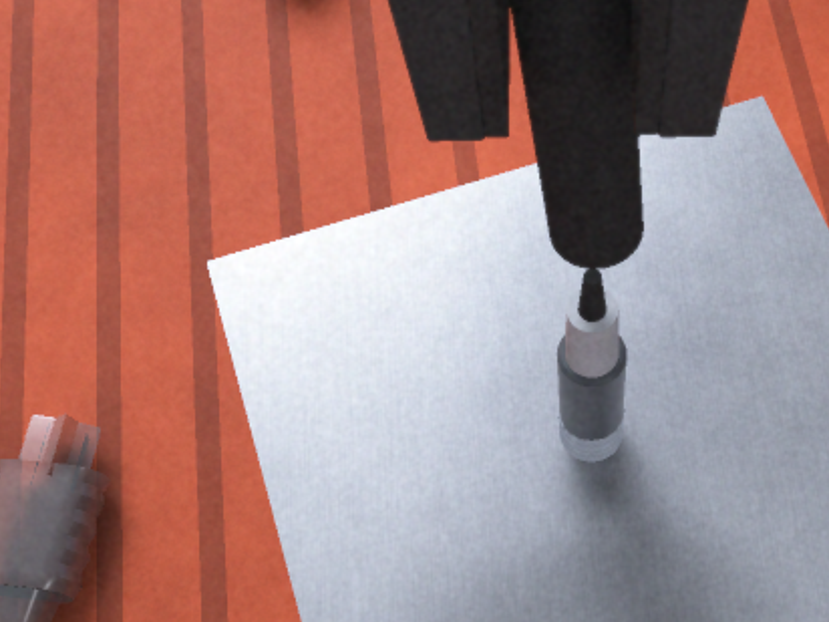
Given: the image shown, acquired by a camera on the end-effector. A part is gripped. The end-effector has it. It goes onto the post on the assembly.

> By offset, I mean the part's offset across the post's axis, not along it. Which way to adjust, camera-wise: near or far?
Near.
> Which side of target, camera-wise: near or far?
Far.
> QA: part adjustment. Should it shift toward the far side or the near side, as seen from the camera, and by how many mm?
Near side, 1.6 mm
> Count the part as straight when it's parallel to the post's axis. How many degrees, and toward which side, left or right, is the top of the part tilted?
4 degrees, left
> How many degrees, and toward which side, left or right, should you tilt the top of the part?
4 degrees, right
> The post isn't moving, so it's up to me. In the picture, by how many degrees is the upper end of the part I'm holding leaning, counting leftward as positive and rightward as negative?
4°
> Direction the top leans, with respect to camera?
Away from the camera.
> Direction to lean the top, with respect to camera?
Toward the camera.
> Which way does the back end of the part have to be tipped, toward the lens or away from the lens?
Toward the lens
